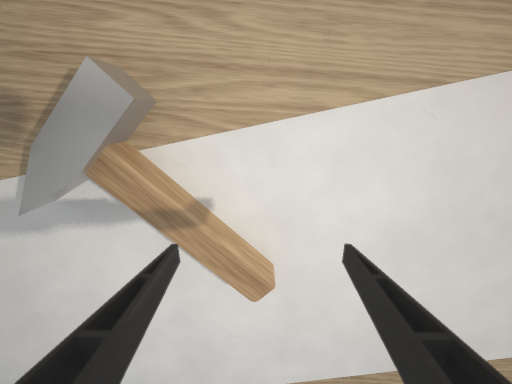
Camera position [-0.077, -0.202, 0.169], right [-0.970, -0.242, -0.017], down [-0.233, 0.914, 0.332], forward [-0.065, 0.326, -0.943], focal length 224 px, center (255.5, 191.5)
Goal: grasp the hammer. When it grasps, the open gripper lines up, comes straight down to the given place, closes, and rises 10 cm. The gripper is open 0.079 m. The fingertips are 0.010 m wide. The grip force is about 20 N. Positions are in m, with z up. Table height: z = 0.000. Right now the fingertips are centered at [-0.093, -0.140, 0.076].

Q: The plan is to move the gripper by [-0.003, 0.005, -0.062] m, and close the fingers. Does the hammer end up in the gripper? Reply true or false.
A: false

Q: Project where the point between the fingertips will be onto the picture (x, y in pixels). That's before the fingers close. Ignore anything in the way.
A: [262, 211]

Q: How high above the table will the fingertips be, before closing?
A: 0.014 m

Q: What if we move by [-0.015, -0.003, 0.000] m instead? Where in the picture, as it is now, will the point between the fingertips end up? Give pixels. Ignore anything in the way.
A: [292, 254]

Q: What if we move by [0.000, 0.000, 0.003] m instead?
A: [260, 256]
